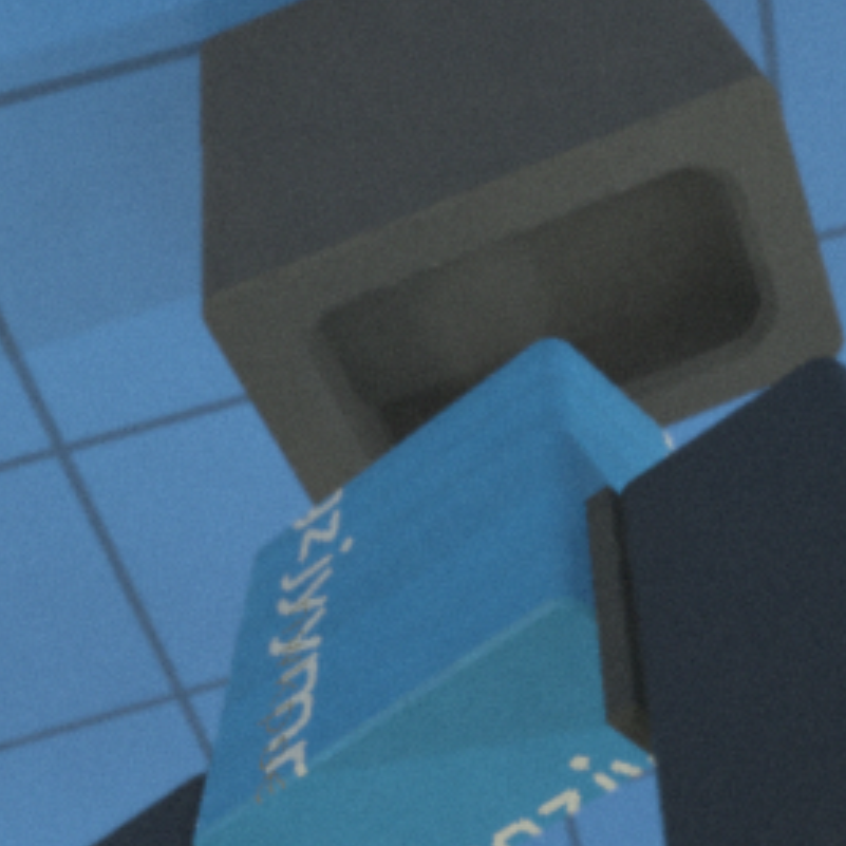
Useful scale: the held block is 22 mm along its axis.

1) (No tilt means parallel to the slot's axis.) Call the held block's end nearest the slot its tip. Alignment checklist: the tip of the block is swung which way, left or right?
right
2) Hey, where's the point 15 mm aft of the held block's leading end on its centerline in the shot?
[450, 684]
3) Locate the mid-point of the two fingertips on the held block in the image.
[451, 663]
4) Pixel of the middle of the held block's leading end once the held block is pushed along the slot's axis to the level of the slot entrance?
[432, 389]
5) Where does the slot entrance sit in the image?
[543, 333]
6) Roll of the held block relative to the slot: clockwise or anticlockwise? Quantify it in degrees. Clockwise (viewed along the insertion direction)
23° anticlockwise
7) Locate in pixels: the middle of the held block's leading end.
[457, 501]
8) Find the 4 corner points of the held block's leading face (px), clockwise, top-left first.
[244, 557], [552, 326], [681, 444], [375, 653]
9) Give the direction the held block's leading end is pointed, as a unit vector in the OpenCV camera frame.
[0.00, -0.47, 0.88]
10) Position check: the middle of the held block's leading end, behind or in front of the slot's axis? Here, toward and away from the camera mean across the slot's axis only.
behind
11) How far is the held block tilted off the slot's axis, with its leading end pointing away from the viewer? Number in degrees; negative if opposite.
+4
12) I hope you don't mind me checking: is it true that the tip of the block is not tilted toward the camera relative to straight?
Yes
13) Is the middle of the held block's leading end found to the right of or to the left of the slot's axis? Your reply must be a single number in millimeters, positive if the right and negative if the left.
-8.9
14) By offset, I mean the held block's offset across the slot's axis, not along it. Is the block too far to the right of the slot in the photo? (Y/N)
N
